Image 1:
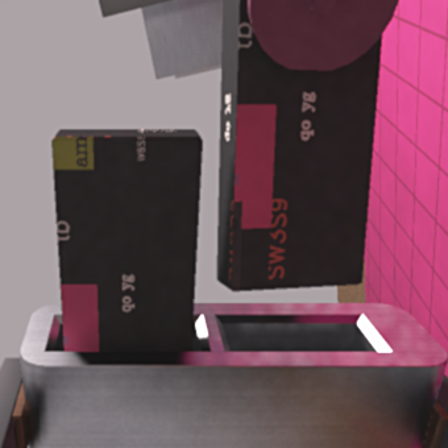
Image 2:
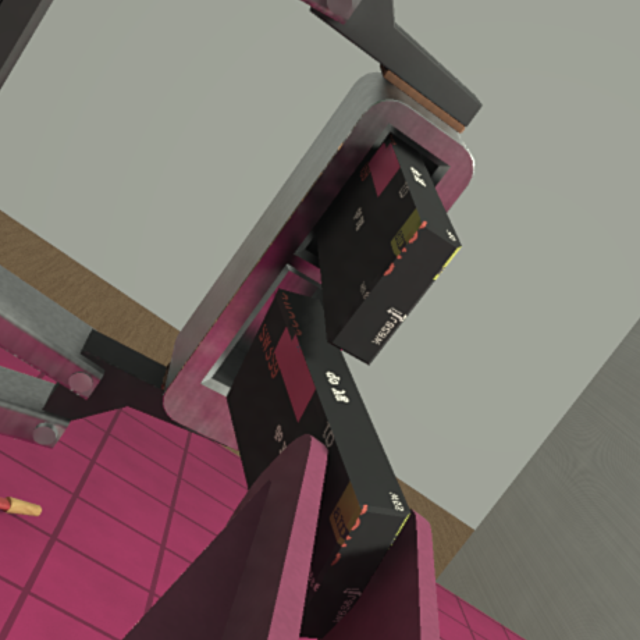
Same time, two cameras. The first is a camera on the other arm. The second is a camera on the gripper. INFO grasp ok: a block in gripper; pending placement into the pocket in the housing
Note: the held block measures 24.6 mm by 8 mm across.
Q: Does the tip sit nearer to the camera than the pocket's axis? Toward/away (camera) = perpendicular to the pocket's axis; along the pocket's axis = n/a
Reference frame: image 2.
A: Yes
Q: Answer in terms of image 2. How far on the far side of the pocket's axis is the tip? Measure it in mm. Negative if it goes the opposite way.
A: -5
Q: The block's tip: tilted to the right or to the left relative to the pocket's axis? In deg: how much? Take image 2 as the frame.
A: 10.6° left
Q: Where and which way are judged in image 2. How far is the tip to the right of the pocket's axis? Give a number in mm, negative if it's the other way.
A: -1
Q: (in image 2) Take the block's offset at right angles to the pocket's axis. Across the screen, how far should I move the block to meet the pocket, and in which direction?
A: 1 mm to the right
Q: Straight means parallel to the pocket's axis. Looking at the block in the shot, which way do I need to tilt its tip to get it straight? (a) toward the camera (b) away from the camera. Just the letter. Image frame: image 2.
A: b
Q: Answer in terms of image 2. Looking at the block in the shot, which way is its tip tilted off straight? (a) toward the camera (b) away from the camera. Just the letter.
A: a
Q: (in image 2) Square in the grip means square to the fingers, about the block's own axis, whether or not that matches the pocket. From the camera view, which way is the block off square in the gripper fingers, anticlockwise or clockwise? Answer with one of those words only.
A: anticlockwise
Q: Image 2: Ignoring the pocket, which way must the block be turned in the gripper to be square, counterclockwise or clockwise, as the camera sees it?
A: It must be turned clockwise in the gripper.
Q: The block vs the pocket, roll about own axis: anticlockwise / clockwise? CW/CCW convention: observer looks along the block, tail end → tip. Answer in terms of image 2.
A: Anticlockwise
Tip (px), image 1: (287,284)
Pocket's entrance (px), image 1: (297,331)
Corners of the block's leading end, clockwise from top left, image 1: (220,283), (337,276), (357,285), (233,291)
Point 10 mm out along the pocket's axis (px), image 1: (304,286)
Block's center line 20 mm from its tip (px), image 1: (293,172)
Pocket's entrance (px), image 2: (274,342)
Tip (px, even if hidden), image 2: (271,347)
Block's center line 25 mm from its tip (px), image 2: (298,430)
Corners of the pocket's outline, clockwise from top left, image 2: (289,273), (339,302), (261,407), (210,381)
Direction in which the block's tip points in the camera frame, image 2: [-0.37, -0.52, 0.76]
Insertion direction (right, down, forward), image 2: [-0.21, -0.44, 0.87]
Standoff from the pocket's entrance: 12 mm
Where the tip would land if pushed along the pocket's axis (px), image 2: (272,318)
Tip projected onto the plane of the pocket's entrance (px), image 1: (280,340)
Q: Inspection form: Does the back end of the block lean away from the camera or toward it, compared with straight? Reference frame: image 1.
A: The back end leans 11.3° away from the camera.
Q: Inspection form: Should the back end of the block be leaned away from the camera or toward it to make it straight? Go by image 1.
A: The back end should be leaned 11.3° toward the camera.
